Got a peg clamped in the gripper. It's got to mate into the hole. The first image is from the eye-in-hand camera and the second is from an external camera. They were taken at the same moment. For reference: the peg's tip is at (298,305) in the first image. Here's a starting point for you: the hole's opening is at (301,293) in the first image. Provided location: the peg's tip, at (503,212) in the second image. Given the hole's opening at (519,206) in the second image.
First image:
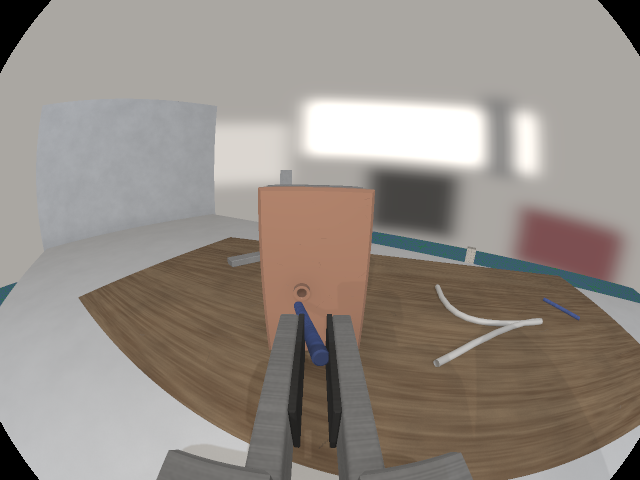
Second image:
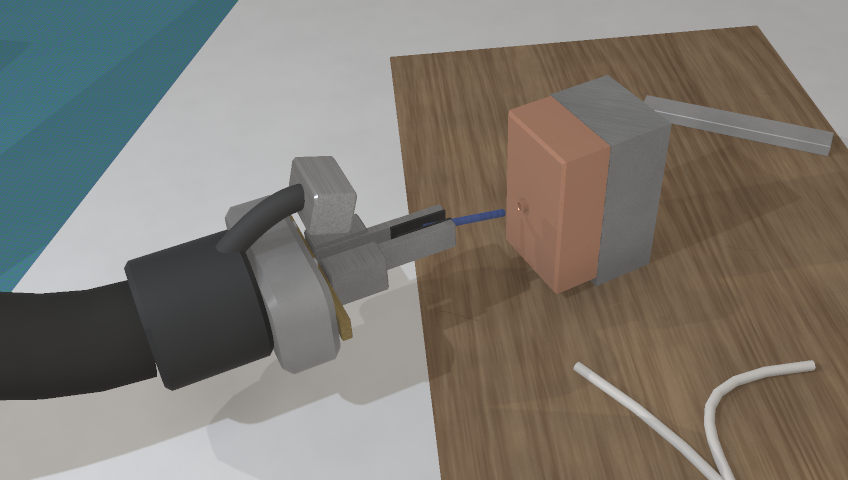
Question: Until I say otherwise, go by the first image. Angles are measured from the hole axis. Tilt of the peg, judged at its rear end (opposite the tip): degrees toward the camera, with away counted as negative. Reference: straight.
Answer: 18°
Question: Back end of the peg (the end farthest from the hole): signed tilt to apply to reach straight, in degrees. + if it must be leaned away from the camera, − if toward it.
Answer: 18°
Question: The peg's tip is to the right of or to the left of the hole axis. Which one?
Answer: left
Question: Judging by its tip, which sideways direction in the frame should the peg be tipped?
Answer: Right
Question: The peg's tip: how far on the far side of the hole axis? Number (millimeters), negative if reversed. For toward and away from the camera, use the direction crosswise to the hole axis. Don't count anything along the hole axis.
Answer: 1.7
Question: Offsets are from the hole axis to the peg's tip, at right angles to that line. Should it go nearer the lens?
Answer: Yes
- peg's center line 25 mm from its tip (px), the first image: (304,319)
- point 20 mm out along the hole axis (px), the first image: (301,313)
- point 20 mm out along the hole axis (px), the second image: (491,217)
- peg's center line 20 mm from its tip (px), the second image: (479,217)
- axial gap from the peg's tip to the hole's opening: 10.4 mm
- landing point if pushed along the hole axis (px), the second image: (518,207)
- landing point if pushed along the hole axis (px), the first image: (298,296)
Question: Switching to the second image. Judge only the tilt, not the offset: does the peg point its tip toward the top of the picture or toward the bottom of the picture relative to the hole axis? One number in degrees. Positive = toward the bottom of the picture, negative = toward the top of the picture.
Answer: 7
